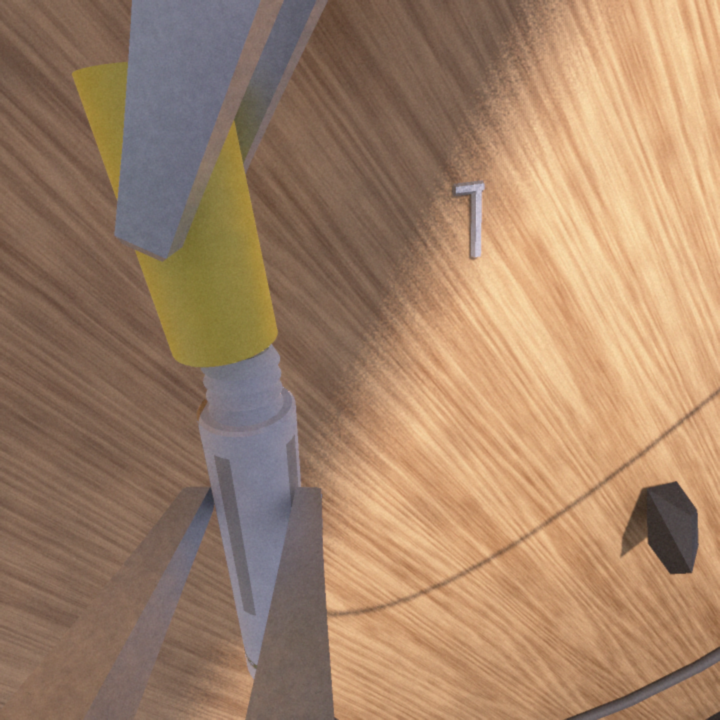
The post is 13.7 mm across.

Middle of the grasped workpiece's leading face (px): (226, 341)
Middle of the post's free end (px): (239, 346)
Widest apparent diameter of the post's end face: 63 px
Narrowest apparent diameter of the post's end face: 27 px
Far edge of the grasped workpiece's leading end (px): (224, 322)
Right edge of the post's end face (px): (269, 342)
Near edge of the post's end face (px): (241, 360)
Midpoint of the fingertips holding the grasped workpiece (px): (181, 228)
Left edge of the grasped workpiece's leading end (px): (173, 353)
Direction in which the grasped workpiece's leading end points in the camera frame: [0.09, 0.86, 0.50]
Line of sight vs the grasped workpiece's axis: 66°
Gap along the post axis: 1.9 mm
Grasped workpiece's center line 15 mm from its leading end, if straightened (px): (213, 252)
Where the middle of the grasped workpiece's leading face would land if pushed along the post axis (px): (228, 351)
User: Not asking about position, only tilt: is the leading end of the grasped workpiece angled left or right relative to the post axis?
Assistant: Right
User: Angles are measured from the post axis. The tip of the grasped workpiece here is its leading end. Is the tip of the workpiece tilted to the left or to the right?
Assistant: The tip is tilted to the right.
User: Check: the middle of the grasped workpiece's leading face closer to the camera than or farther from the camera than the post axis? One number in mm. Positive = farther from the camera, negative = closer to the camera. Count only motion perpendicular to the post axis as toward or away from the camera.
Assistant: -1.4
